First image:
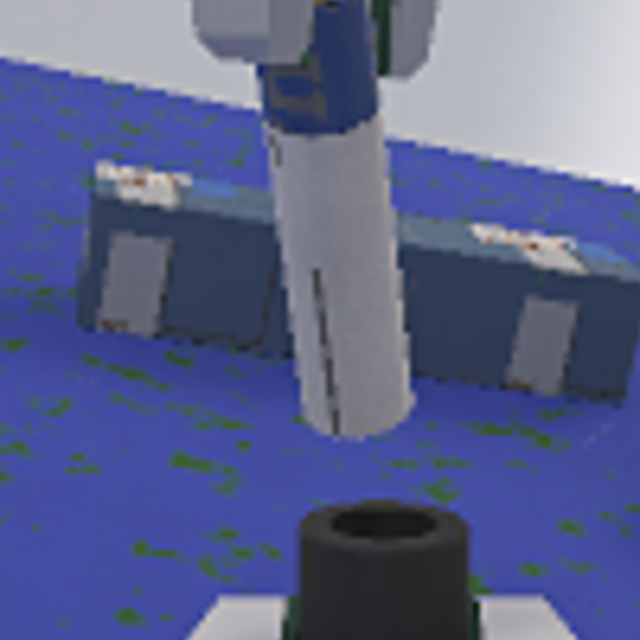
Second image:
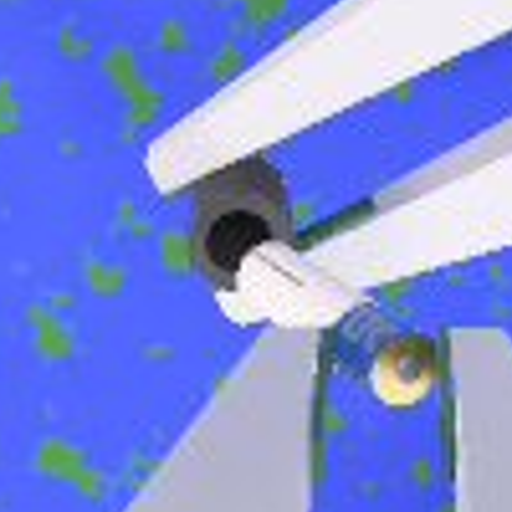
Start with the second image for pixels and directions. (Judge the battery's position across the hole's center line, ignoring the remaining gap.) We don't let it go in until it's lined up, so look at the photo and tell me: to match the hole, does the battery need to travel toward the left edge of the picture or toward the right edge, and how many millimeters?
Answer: Toward the left edge, 4.3 mm
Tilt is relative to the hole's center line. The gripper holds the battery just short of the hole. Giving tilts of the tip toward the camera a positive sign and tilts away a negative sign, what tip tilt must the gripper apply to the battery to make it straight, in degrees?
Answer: +2.9°
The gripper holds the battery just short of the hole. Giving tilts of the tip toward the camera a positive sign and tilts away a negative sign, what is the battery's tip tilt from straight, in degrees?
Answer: -2.9°
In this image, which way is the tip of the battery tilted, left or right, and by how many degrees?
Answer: Left, 21.8 degrees
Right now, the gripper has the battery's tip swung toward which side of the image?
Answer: Left
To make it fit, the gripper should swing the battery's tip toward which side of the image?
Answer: Right
